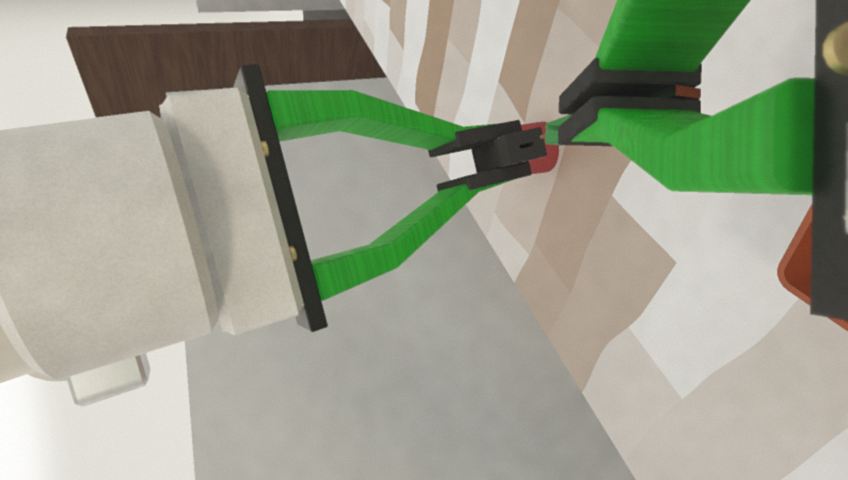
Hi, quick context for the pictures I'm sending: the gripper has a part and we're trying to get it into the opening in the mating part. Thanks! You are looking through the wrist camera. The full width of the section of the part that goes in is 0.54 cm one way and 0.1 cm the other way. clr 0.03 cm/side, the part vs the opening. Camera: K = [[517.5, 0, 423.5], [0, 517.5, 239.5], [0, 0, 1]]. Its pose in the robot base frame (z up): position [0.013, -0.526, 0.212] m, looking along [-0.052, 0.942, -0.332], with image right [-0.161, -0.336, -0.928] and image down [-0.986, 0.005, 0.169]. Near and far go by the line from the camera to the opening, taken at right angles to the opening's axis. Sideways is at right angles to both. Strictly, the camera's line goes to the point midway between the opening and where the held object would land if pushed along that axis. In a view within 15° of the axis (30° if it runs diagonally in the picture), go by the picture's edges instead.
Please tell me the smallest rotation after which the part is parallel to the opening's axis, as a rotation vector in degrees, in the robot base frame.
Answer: [2, 0, 1]

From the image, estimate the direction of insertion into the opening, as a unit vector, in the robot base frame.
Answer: [0.00, 1.00, -0.02]

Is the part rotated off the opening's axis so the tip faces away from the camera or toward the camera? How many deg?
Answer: away, 2 degrees

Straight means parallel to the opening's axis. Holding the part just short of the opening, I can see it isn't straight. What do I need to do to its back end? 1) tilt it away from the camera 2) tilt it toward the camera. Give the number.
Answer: 1

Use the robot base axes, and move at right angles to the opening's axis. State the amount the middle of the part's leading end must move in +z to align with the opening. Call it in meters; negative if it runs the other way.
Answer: -0.0001
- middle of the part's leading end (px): (546, 137)
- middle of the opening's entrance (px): (526, 145)
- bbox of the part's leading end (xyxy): [539, 135, 553, 139]
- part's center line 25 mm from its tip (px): (590, 123)
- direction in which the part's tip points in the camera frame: [-0.29, -0.02, 0.96]
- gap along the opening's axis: 0.0138 m
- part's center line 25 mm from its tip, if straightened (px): (592, 121)
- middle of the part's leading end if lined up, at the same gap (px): (547, 138)
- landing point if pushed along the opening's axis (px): (526, 144)
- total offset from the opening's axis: 0.0003 m
